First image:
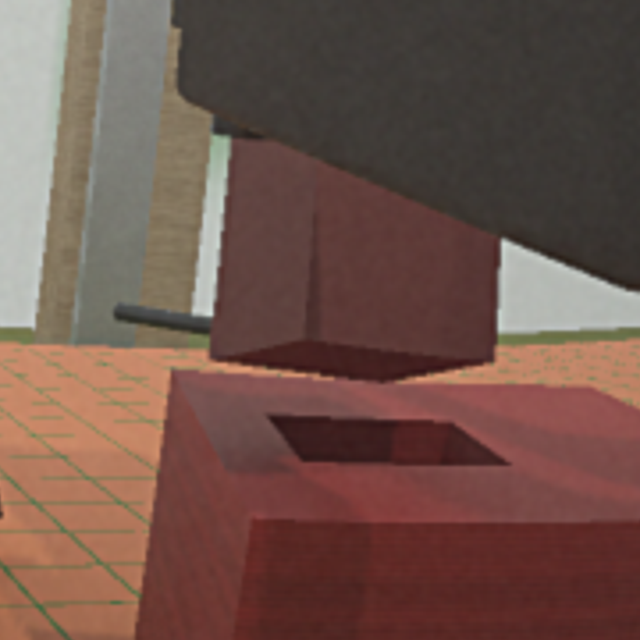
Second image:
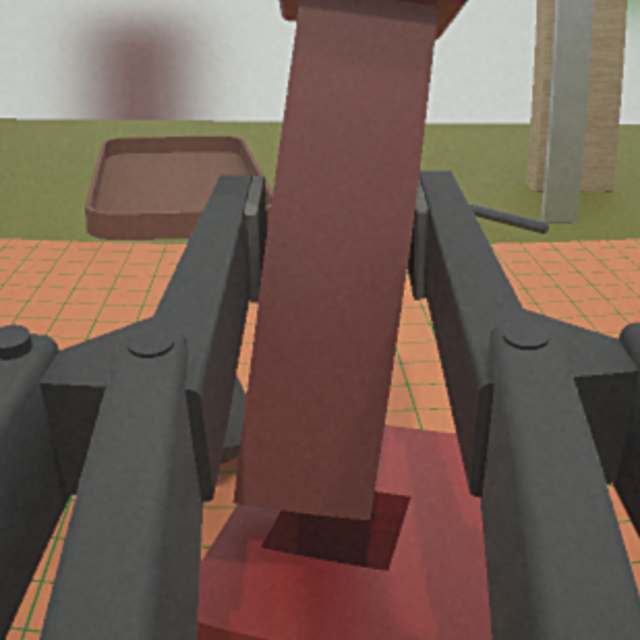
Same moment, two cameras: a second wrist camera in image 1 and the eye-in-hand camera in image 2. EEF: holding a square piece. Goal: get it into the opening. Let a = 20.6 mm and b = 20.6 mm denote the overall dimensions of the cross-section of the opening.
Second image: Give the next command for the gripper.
Swing the square piece's top 6 degrees to the left and 16 degrees toward the viewer, pivoting on its lower end. Twist it 15 degrees clockwise, as seen from its top. Shift the square piece 6.2 mm to the right and 1.9 mm away from the viewer. Then guide it straight in.
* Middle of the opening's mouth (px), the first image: x=382, y=440
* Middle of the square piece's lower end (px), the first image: x=347, y=363
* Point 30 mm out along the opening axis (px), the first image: x=417, y=140
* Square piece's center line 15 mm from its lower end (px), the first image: x=358, y=213
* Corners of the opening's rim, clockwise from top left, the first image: x=264, y=413, x=450, y=420, x=514, y=466, x=301, y=461
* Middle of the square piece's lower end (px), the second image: x=302, y=489
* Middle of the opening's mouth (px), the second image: x=339, y=522
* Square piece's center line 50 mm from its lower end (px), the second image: x=344, y=181
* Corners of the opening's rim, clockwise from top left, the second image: x=297, y=478, x=411, y=496, x=388, y=571, x=260, y=547
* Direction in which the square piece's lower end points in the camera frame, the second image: [-0.13, 0.99, -0.11]
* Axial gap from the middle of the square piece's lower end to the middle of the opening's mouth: 8.2 mm
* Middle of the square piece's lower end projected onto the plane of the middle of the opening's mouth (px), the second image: x=301, y=528
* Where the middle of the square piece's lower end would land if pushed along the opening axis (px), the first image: x=336, y=446

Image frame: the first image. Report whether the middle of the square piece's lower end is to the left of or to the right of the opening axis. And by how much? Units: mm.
Left, 4.4 mm

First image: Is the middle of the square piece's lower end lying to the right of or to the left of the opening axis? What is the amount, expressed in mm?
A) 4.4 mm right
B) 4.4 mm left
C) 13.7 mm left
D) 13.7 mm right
B

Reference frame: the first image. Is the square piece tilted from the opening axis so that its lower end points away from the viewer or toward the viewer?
Toward

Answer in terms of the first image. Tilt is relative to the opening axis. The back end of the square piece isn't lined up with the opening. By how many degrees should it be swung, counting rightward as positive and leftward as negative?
+3°

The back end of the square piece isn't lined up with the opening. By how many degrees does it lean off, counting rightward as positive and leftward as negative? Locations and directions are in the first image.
-3°
